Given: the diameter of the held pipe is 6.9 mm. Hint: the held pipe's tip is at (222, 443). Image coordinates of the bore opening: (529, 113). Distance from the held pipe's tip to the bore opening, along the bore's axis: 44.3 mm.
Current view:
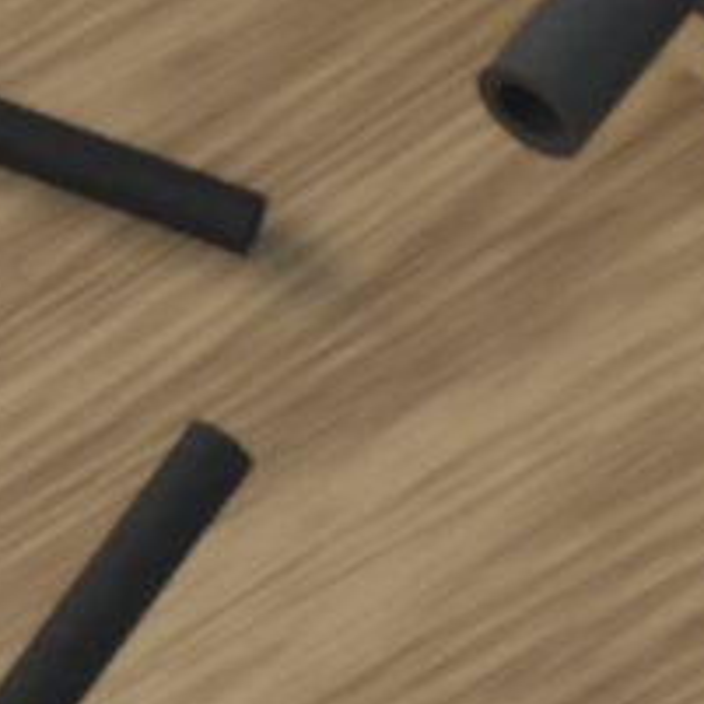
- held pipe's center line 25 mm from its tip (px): (60, 665)
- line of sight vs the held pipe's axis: 73.4°
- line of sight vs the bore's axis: 62.8°
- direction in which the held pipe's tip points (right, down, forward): [0.57, -0.78, 0.25]
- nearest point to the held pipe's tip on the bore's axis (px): (244, 461)
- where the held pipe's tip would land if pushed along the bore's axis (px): (507, 96)

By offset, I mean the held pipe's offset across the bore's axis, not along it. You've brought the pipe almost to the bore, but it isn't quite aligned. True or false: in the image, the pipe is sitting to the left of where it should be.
True

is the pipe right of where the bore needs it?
no

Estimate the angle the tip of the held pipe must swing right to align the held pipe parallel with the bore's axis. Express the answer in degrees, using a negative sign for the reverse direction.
3.1

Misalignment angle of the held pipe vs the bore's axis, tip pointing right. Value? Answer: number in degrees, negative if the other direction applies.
-3.1

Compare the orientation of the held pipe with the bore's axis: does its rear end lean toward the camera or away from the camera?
away

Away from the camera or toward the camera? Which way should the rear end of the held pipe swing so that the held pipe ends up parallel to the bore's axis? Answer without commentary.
toward
